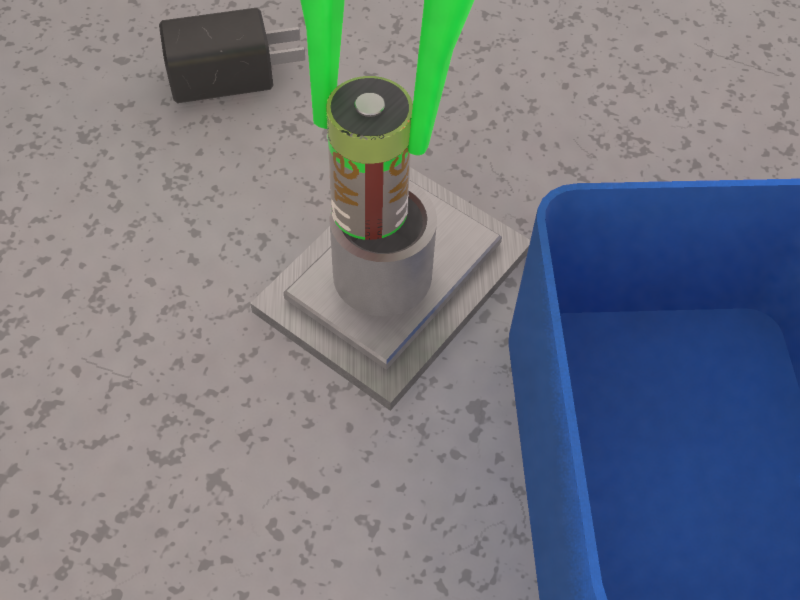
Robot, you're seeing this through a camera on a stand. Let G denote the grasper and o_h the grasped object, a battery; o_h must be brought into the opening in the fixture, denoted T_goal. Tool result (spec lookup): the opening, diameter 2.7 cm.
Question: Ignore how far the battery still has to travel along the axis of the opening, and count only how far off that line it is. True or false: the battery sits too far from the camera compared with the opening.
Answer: True
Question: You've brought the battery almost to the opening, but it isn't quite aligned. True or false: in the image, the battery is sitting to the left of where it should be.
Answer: True
